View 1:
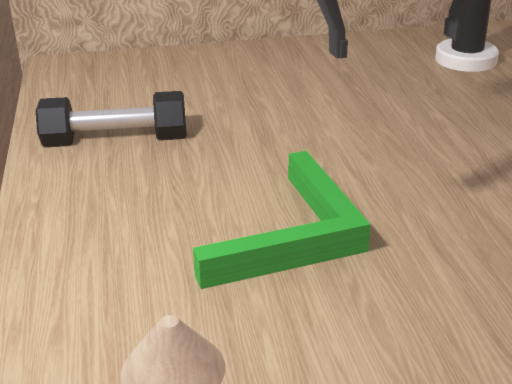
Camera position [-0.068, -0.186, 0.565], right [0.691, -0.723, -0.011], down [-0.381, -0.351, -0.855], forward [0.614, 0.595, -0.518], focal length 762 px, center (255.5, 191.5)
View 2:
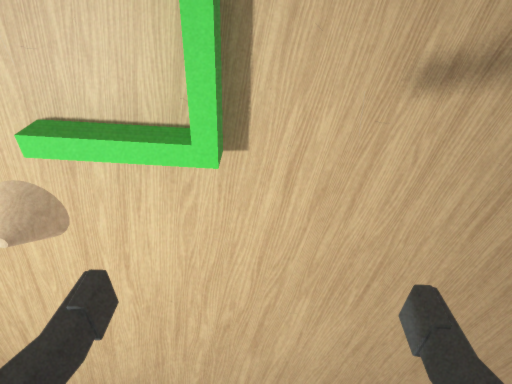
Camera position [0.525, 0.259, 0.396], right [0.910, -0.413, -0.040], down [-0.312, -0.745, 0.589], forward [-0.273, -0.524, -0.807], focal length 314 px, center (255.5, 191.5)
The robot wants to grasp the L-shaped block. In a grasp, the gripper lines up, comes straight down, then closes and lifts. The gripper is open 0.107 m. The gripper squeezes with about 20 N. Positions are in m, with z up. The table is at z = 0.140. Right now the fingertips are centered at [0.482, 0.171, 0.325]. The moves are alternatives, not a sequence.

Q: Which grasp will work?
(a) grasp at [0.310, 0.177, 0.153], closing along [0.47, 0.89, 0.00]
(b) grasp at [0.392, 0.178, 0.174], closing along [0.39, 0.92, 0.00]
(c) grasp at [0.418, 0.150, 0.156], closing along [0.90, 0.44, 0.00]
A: (a)

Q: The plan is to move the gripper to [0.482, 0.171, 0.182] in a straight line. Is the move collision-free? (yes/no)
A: yes

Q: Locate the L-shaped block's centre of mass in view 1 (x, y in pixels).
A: [301, 223]

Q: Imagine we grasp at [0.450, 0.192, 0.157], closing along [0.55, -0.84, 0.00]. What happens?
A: It's held firmly, and lifts cleanly.

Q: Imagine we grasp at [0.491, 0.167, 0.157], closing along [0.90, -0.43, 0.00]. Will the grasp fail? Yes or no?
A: Yes

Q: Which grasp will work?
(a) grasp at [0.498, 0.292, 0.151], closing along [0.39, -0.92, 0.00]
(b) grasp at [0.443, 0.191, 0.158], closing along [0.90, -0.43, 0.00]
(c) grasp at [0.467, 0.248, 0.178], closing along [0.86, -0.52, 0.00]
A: (b)

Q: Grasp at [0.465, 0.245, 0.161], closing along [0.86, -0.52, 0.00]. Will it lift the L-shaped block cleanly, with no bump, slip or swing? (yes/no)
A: yes

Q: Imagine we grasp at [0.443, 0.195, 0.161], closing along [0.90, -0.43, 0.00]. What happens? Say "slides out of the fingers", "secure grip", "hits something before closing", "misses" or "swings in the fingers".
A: secure grip

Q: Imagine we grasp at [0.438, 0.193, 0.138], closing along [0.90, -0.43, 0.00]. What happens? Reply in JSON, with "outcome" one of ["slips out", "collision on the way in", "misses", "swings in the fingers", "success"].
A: {"outcome": "collision on the way in"}
